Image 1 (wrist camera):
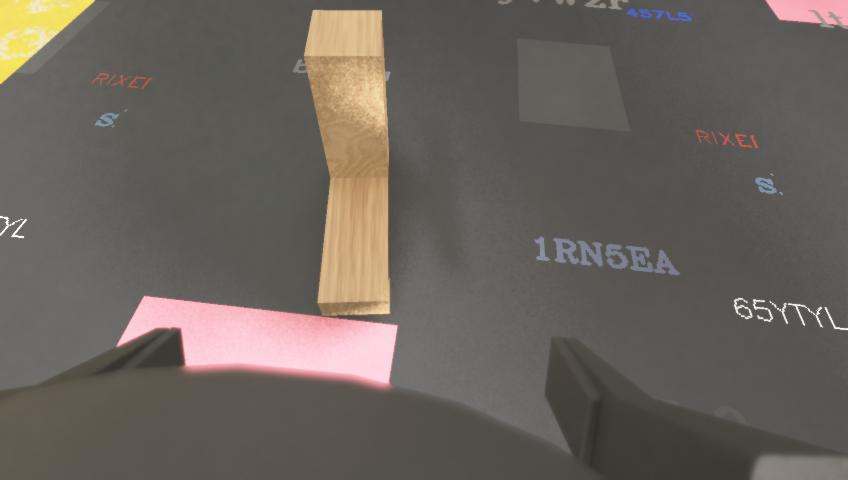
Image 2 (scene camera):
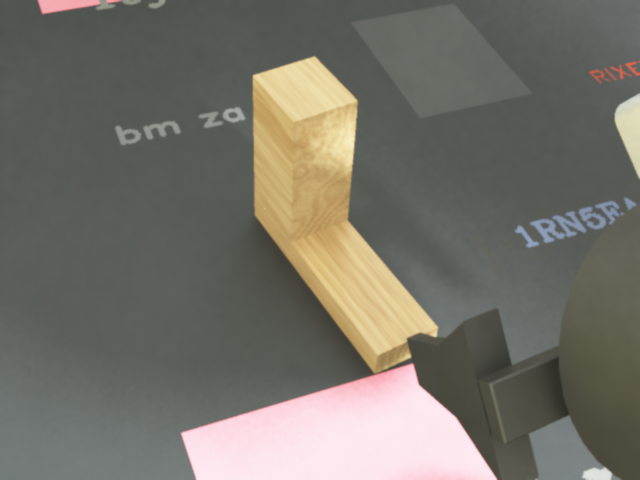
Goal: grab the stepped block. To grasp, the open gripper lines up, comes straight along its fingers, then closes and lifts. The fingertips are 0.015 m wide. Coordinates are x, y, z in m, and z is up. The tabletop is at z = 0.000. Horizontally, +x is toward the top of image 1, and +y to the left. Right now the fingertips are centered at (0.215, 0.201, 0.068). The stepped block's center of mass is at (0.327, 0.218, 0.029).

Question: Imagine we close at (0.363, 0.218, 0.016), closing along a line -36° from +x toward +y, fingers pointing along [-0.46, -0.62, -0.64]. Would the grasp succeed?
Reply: No
